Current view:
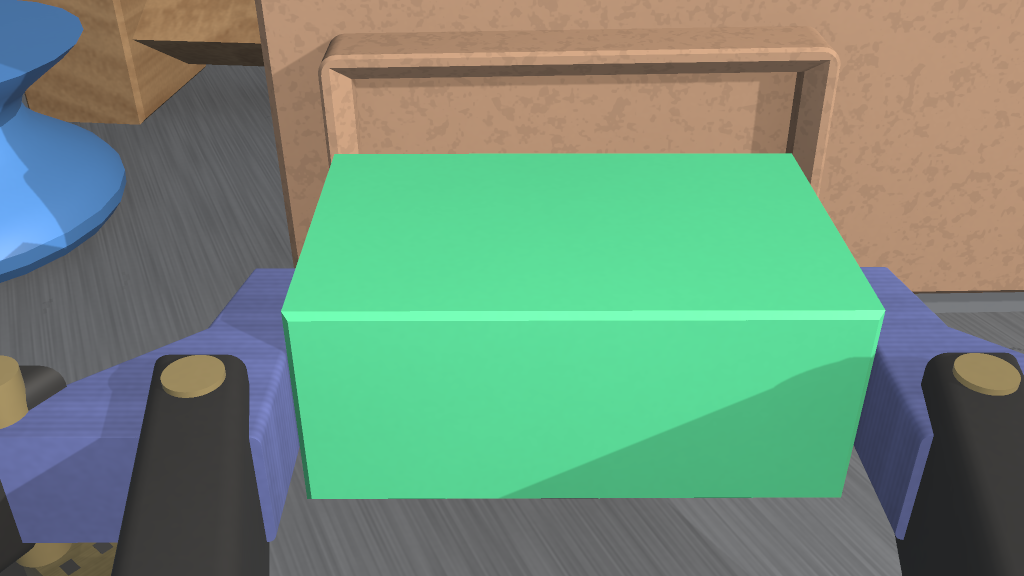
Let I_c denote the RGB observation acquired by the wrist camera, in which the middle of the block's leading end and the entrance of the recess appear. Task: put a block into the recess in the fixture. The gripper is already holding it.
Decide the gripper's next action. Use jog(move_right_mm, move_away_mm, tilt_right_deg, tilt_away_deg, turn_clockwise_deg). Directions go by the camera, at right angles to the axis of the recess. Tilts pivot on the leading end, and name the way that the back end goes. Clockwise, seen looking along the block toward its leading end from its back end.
jog(2.7, -2.4, 0, 0, -1)

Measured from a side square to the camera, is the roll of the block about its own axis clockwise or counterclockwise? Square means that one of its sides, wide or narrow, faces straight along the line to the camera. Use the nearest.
clockwise

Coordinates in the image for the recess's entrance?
[576, 176]

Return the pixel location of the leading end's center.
[560, 235]

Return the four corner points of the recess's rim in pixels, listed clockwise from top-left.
[348, 85], [809, 77], [782, 258], [367, 265]

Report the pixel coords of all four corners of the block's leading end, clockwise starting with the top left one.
[340, 156], [784, 155], [760, 306], [355, 307]

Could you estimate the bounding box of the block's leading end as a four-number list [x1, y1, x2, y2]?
[340, 155, 784, 307]

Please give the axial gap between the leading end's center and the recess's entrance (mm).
9

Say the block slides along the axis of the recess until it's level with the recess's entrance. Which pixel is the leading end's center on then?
[556, 198]

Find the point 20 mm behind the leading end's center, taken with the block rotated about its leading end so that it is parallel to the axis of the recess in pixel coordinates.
[571, 339]
